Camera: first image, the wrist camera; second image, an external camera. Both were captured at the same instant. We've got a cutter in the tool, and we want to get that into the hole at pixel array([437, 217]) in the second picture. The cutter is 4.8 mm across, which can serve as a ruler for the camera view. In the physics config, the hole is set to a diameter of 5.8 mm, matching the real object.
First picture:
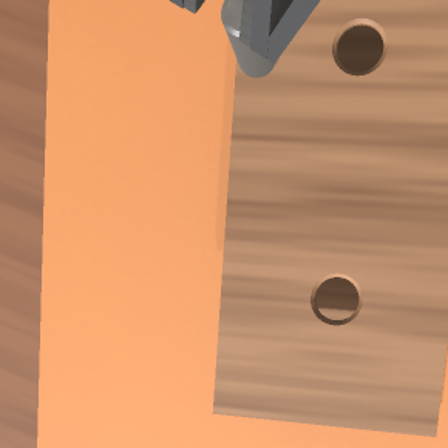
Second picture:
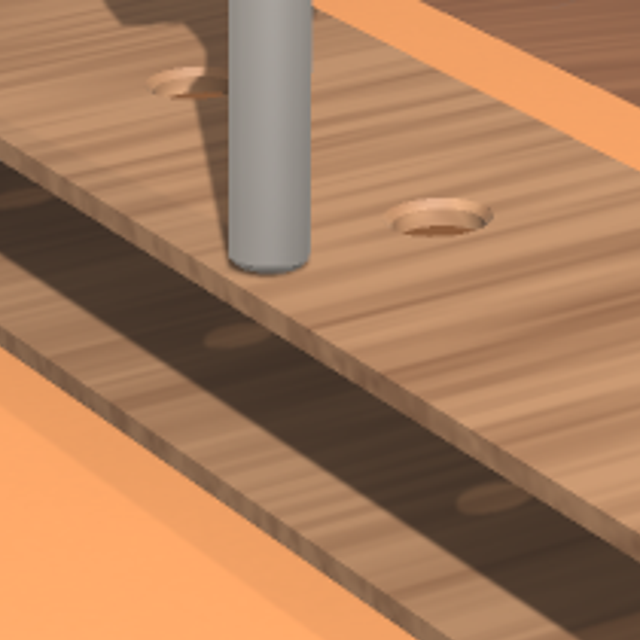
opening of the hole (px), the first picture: [359, 47]
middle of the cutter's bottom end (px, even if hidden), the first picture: [257, 59]
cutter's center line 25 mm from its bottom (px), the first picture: [244, 12]
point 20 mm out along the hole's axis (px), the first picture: [349, 14]
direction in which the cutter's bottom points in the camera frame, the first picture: [0.13, -0.17, 0.98]
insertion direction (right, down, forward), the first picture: [0.23, -0.19, 0.95]
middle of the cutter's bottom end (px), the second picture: [269, 263]
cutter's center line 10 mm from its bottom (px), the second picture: [270, 97]
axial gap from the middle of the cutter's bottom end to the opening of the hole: 0.4 mm
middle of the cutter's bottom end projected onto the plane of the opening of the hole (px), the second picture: [269, 269]
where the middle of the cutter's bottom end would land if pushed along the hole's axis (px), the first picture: [257, 59]

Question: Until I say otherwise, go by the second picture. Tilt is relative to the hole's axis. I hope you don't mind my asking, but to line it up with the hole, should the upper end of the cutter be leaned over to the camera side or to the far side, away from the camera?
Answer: Camera side

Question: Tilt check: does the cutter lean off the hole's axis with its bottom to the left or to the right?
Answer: left

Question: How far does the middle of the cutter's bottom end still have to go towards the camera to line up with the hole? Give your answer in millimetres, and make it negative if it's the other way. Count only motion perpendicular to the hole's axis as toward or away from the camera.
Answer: -7.6

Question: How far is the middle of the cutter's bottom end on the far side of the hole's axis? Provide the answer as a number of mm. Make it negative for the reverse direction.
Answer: -7.6

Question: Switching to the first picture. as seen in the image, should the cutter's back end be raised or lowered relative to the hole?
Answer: it should be lowered.

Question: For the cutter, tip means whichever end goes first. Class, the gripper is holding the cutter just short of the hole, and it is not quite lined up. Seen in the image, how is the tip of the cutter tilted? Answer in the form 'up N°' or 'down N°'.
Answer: down 2°

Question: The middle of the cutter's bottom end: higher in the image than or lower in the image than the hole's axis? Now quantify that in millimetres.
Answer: lower, 1.0 mm

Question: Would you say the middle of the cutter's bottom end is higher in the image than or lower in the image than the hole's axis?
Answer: lower
